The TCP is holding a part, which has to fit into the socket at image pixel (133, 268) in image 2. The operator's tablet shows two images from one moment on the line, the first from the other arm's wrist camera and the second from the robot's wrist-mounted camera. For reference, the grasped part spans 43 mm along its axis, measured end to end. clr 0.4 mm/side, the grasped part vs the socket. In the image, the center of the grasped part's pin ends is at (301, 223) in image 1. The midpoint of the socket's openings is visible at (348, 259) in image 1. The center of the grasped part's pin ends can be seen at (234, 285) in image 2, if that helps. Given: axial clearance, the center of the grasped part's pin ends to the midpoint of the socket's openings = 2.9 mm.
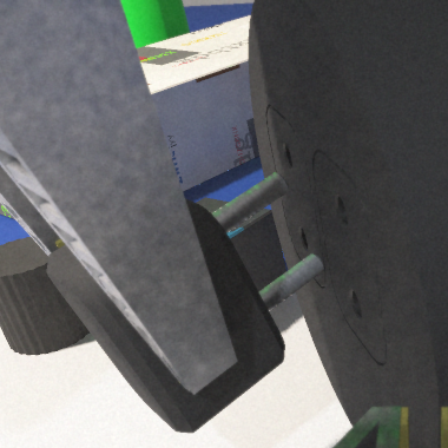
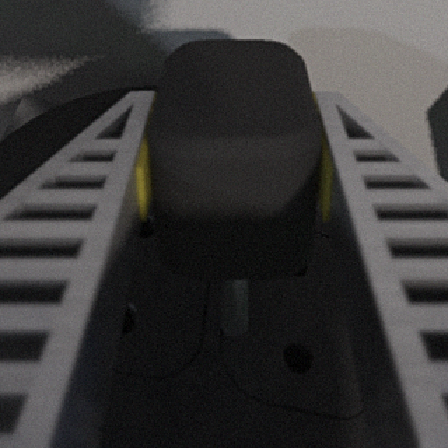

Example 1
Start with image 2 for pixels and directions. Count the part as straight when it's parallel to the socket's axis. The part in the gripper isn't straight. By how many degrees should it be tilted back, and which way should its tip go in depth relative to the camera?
8°, tip away from the camera
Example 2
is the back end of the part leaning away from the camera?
yes
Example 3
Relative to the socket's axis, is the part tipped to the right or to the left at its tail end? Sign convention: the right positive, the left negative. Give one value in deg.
-20
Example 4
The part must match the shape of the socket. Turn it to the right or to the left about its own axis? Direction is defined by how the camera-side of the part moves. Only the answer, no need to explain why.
left
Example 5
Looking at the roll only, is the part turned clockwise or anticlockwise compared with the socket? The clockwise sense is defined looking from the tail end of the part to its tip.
anticlockwise
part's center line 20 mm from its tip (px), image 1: (219, 280)
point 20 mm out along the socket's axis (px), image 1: (239, 290)
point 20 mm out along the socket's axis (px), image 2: (156, 202)
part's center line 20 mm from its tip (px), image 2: (234, 197)
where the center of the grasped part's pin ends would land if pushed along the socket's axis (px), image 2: (230, 293)
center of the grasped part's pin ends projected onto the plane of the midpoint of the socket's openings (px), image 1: (315, 219)
